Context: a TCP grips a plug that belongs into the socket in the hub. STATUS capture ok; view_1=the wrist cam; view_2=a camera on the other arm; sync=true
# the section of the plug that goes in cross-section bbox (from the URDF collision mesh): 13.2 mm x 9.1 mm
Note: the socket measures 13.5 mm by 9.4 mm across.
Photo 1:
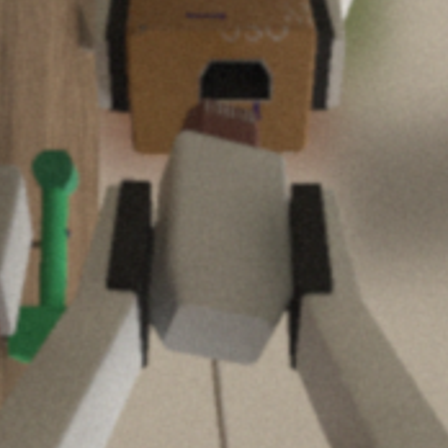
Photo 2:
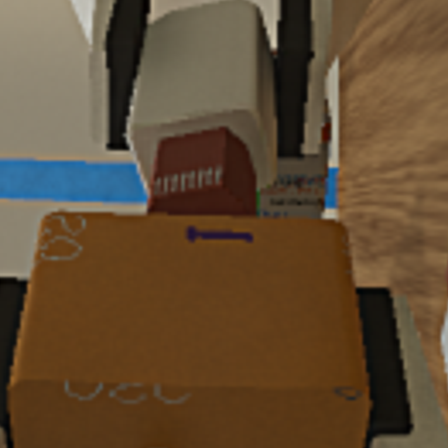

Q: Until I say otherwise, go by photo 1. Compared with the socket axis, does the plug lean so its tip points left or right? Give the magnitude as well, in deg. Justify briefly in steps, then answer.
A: Tip at [221, 123]
30 mm back along its center line: [220, 244]
If it were straight, that would be at [228, 245]
The difference has a component of 8.1 px left
At about 6.65 px/mm, that's 8.1 / 6.65 = 1.2 mm
Its rear end leans asin(1.2 / 30) = 2° that way, so its tip points right
=> Right, 2°
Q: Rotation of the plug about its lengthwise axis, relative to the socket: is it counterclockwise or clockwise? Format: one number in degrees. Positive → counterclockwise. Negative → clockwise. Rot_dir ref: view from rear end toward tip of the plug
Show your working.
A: Across its tip, its midline runs from [186, 114] to [257, 132]
Matched to the socket, that would run from [184, 122] to [259, 124]
So it's rolled about 17° clockwise
=> -17
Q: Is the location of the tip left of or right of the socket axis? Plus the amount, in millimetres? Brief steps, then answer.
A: Tip at [221, 123], socket at [235, 80]
Gap along the axis ≈ 13.3 mm
Pushed straight in, it lands at [219, 80]
Its miss has a component of 15.9 px left
Scale that way ≈ 5.29 px/mm
Offset = 15.9 / 5.29 = 3.0 mm
=> Left, 3.0 mm
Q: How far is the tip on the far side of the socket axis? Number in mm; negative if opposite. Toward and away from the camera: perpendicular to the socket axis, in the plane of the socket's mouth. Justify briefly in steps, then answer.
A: Photo 1: tip at [221, 123], socket at [235, 80]
Photo 2: tip at [196, 219], socket at [168, 289]
Let g be the gap along the axis, d the offset away from photo 1's camera, and s the offset to the right in photo 1
s ≈ -3.0 mm
In photo 1 it looks 7.4 mm out along the axis: 0.58 g + 0.81 d + 0.01 s = 7.4
In photo 2 it looks 9.1 mm out along the axis: 0.67 g - 0.74 d + 0.03 s = 9.1
Solving: g = 13.3 mm, d = -0.4 mm
=> -0.4
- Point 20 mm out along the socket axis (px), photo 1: [240, 148]
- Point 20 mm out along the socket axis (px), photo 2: [173, 187]
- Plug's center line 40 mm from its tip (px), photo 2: [210, 57]
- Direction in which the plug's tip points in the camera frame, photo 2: [-0.06, 0.50, -0.86]
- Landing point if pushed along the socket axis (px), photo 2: [194, 288]
